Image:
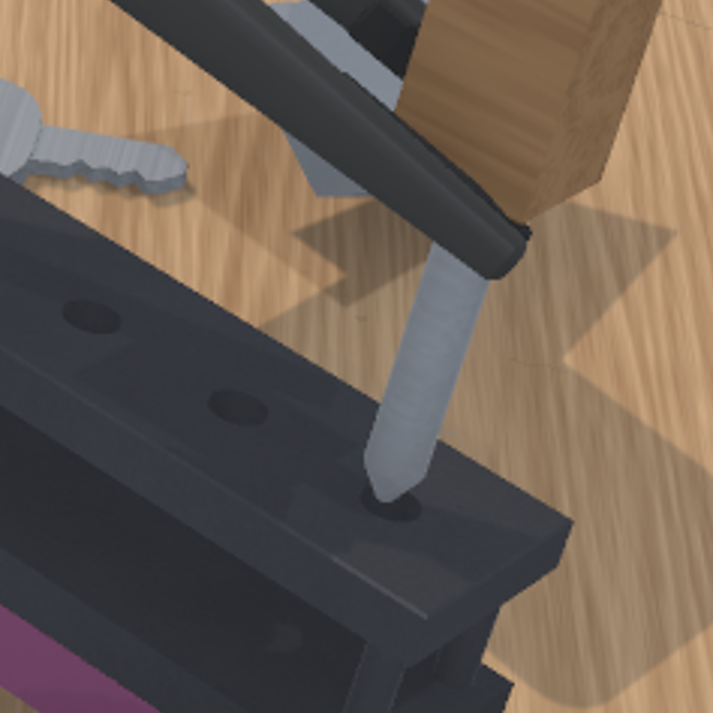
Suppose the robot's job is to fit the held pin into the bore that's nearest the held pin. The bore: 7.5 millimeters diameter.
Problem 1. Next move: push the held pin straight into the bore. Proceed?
Not yet. Shift the held pin 0.9 mm right and 1.8 mm farther from the camera. Then guide it straight in.
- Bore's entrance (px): (391, 502)
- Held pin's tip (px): (384, 497)
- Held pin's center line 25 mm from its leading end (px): (445, 310)
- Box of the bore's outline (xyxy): [359, 483, 422, 522]
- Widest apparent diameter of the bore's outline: 66 px
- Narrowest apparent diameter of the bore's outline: 34 px
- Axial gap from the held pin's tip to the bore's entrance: 1.4 mm
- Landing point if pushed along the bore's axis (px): (380, 507)
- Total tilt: 1 degree
